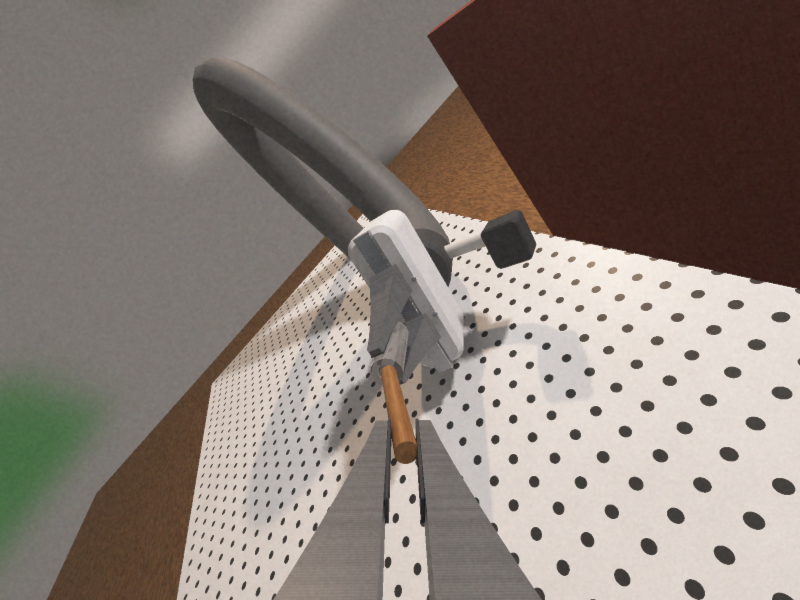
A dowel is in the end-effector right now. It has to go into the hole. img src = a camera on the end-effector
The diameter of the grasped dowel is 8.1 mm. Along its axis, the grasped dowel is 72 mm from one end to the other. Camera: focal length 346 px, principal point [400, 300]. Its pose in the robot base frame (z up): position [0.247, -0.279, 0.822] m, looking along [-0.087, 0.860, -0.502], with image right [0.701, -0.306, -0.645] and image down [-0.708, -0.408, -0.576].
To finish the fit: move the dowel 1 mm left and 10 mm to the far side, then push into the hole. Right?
No. Tilt the dowel's back end 9° left and 17° to the far side, pivoting on its tip. Then make that move, and guide it straight in.

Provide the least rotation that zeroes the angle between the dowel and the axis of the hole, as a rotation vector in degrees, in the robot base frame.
[2, -6, -17]

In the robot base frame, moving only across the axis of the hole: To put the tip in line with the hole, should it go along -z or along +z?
-z

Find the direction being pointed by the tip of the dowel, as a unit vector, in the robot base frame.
[-0.05, 0.94, -0.33]

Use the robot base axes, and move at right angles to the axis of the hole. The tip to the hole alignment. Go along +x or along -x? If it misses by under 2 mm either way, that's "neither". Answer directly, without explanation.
-x
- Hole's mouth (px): [386, 372]
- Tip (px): [388, 372]
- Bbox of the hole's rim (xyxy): [378, 365, 394, 379]
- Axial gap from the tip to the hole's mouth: 13 mm
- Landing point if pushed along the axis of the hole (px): [391, 359]
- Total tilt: 19°
